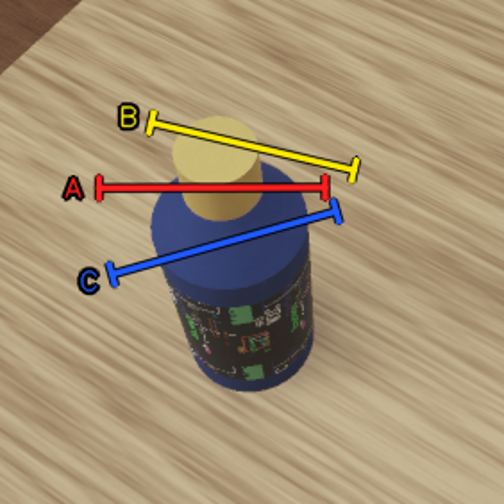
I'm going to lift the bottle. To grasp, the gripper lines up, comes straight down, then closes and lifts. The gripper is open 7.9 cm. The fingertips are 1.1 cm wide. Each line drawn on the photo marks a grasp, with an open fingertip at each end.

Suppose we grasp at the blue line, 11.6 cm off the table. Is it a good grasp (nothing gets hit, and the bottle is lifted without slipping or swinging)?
No.
